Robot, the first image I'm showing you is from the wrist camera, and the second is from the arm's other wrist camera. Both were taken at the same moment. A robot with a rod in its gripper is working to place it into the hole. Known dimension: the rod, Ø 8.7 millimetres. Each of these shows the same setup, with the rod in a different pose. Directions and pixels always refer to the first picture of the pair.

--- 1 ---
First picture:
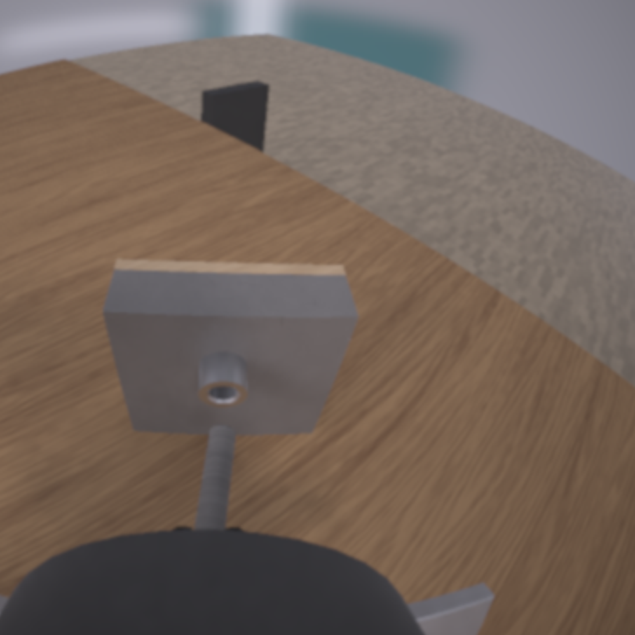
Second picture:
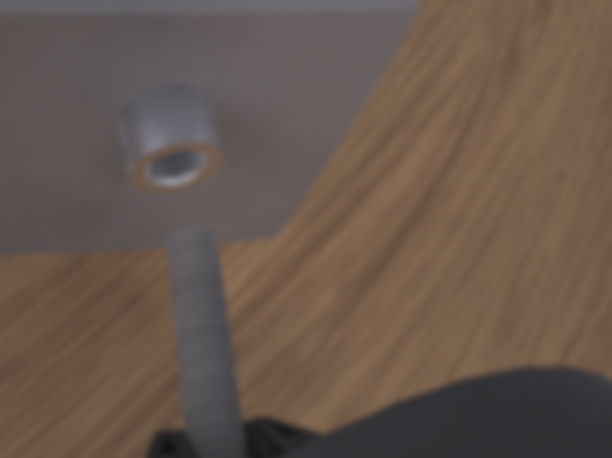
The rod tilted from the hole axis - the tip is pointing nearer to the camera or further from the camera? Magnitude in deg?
Further, 7°

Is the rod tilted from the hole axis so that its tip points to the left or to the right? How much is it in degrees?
Right, 6°

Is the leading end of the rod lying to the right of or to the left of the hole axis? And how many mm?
0.0 mm

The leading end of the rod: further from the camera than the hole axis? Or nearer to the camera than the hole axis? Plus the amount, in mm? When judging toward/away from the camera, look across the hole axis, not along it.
Further, 0.1 mm

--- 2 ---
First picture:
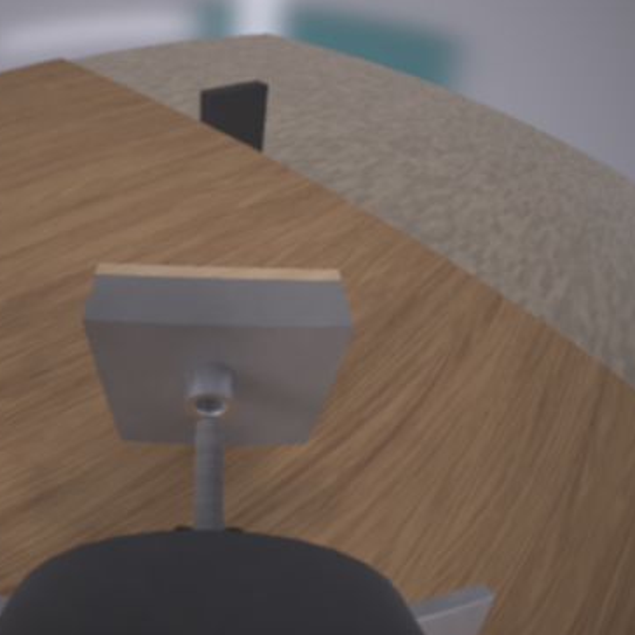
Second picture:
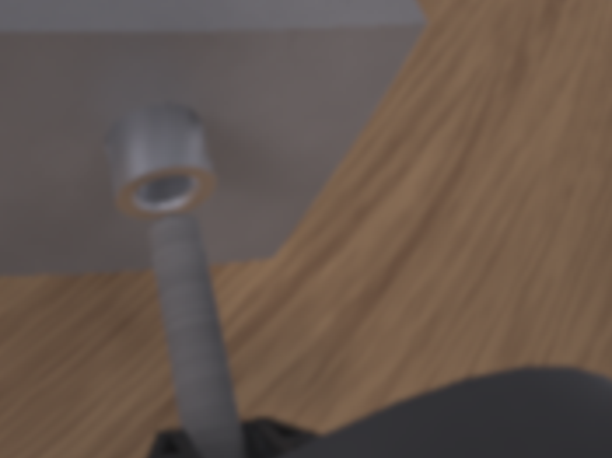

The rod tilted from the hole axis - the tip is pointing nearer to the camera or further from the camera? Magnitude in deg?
0°

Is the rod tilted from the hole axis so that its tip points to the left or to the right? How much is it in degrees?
0°

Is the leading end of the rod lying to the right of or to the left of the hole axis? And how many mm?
0.0 mm

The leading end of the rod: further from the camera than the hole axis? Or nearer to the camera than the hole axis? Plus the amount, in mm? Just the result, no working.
0.0 mm

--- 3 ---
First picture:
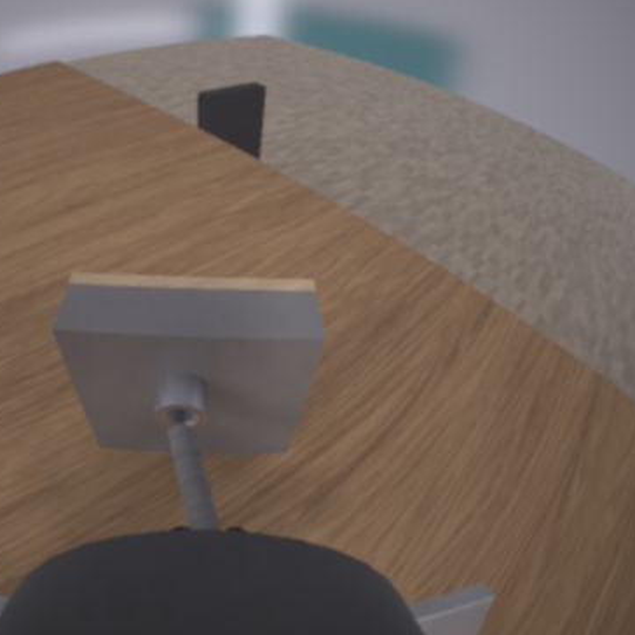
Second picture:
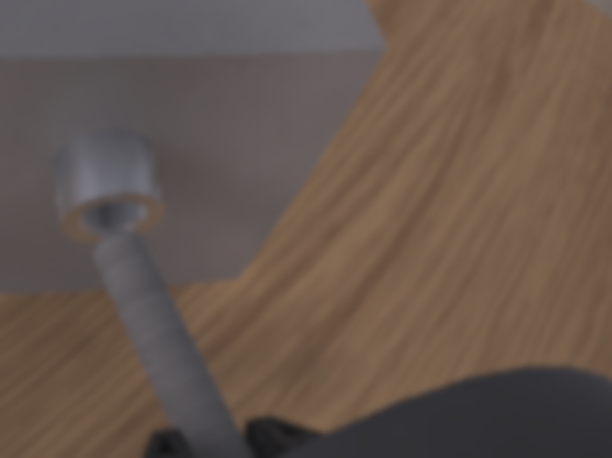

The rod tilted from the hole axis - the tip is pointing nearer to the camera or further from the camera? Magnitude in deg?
Further, 6°

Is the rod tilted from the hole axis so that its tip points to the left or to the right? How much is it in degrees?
Left, 13°

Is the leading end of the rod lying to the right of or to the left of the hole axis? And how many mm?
Right, 0.2 mm

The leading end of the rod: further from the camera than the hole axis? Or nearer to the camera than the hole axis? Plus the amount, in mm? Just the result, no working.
Further, 1.7 mm

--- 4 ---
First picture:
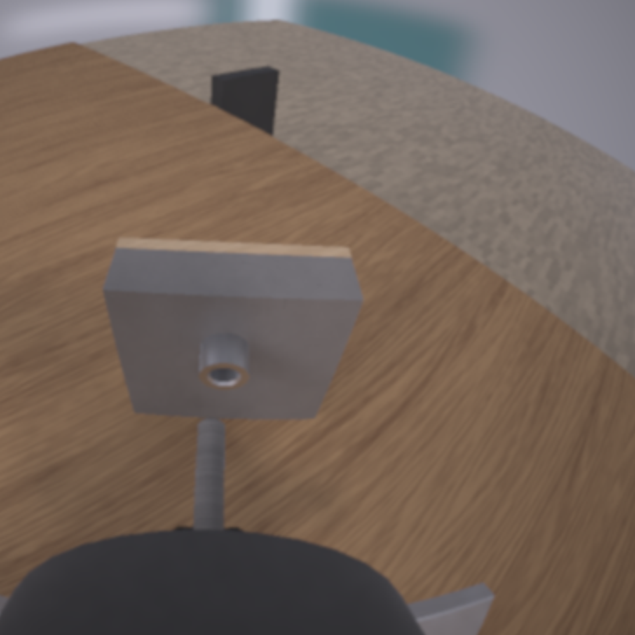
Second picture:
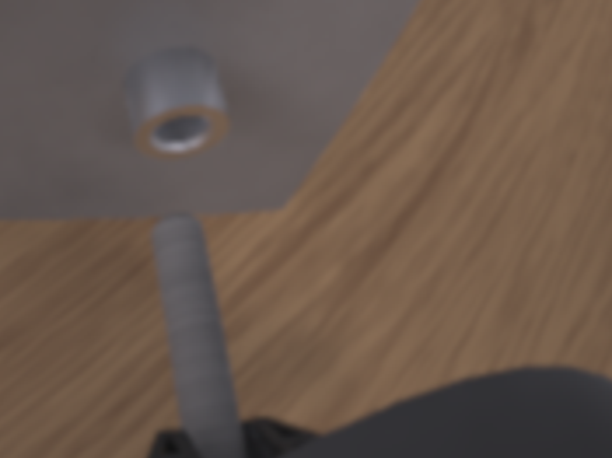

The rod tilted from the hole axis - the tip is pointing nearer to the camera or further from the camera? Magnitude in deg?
Further, 2°

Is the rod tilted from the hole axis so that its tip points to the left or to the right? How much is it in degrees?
0°

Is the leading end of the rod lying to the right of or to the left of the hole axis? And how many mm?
Left, 3.6 mm

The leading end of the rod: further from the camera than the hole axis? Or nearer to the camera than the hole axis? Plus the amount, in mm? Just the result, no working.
Further, 1.5 mm
